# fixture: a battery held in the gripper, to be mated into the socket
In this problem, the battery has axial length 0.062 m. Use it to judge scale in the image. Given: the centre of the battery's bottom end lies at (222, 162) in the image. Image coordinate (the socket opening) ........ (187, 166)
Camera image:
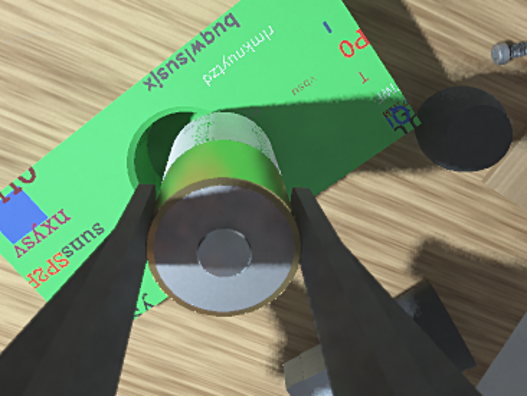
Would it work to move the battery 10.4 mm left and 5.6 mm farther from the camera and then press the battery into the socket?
Not yet. Tilt the battery's back end 4 deg left, pivoting on its tip. Then make that move, and slide it straight in.
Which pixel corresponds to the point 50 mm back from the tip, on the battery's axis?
(223, 229)
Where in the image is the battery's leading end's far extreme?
(208, 208)
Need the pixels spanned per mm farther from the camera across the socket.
2.9
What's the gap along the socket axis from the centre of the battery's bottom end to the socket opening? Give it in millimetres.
3.3 mm
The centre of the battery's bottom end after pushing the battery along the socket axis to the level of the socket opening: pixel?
(222, 160)
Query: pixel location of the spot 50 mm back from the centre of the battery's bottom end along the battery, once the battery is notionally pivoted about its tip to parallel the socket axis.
(211, 220)
